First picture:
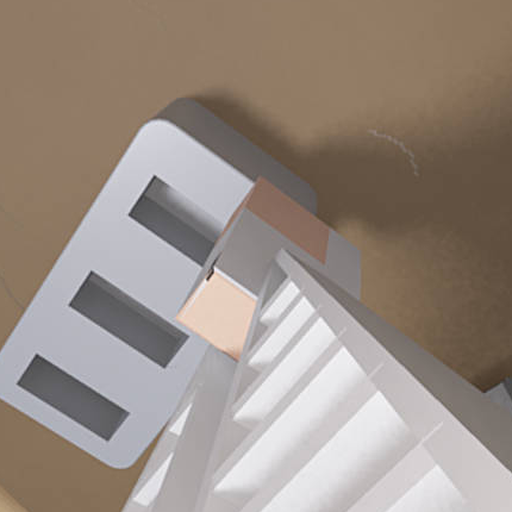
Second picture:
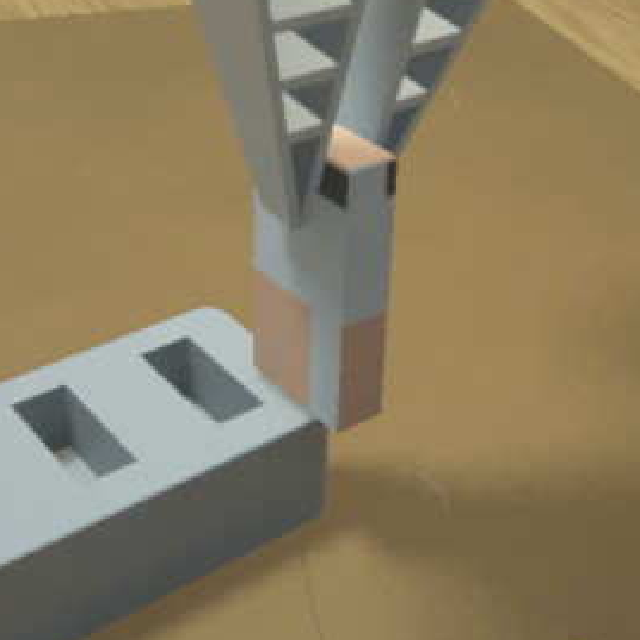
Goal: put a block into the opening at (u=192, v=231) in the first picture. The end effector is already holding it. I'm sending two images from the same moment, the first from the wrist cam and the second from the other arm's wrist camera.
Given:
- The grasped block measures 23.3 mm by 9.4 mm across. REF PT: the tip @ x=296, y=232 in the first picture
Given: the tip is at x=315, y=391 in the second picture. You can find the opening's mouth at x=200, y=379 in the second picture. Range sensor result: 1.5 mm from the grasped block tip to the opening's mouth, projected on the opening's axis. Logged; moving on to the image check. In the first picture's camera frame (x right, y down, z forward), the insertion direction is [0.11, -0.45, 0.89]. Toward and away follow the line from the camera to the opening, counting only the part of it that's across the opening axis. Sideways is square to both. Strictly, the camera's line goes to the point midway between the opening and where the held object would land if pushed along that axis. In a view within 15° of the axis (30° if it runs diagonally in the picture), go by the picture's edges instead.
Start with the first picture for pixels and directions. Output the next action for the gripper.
Shift the block 18.4 mm to the left and 8.3 mm away from the viewer. Then slide it straight in.
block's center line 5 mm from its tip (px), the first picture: x=294, y=240
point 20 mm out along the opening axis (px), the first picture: x=169, y=272
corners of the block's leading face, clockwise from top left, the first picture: x=261, y=179, x=357, y=250, x=329, y=282, x=235, y=213
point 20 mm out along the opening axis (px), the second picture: x=199, y=281
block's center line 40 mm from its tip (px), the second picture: x=323, y=179
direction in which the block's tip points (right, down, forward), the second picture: [-0.03, 0.90, 0.44]
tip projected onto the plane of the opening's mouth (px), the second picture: x=314, y=398
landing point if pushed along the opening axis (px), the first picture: x=297, y=229
